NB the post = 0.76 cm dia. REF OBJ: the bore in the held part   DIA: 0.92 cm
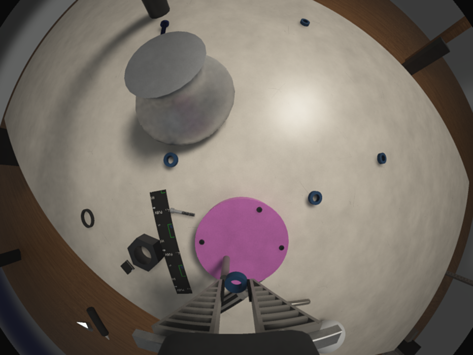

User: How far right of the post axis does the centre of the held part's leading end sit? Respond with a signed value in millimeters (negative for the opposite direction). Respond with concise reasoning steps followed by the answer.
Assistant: Leading end at (236,279), post at (224,278)
Gap along the axis ≈ 12.5 mm
Pushed straight on, it lands at (236,272)
Its miss has a component of 11.5 px right
Scale that way ≈ 1.21 px/mm
Offset = 11.5 / 1.21 = 9.5 mm
So: 9.5
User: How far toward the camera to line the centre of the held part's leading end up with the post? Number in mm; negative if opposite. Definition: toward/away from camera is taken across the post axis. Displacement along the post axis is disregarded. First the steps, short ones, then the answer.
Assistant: Leading end at (236,279), post at (224,278)
Gap along the axis ≈ 12.5 mm
Pushed straight on, it lands at (236,272)
Its miss has a component of 7.0 px toward the camera
Scale that way ≈ 0.99 px/mm
Offset = 7.0 / 0.99 = 7.1 mm
So: -7.1
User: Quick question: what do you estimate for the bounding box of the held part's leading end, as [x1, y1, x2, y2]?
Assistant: [225, 271, 247, 287]
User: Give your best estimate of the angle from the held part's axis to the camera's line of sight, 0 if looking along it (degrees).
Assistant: 37°
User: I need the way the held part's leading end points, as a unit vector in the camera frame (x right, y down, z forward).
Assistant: [0.09, -0.05, 1.00]
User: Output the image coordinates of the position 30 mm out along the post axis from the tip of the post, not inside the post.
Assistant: (222,300)
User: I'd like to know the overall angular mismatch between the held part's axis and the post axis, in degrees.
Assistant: 7°
